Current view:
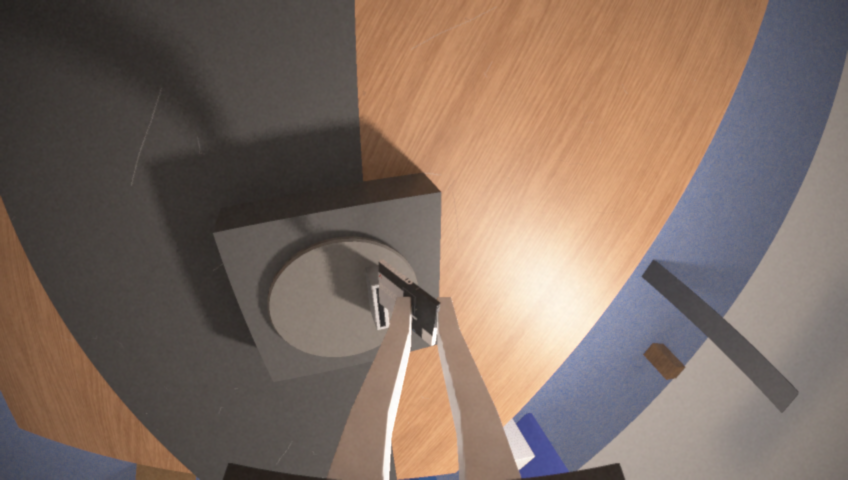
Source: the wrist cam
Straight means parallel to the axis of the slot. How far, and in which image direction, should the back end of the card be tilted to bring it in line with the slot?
24.0° to the left

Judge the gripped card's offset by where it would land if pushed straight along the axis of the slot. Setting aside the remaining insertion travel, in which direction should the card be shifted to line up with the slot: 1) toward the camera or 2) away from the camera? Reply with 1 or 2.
2

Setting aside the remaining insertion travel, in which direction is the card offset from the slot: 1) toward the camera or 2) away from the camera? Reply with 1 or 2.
1

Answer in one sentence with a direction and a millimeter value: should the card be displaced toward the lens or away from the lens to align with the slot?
It should be displaced 18 mm away from the lens.

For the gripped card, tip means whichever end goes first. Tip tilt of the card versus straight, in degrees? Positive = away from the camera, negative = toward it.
-11.4°
